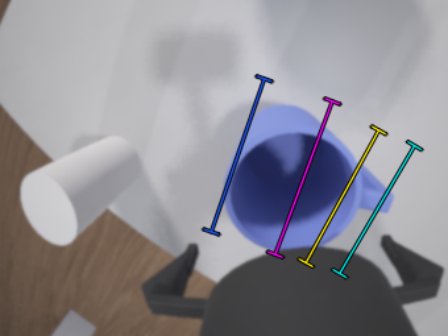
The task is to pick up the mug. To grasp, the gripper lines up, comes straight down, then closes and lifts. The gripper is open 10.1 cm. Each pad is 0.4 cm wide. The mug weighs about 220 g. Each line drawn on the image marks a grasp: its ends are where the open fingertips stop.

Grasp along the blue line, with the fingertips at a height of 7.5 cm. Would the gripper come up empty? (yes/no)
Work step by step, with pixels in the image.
Open fingertips: [211, 231] and [264, 78]
Way in: clear.
The fingers overlap it by 2.3 cm from their tips.
They meet a corner or a slope.
That's too steep for friction to hold.
Answer: yes
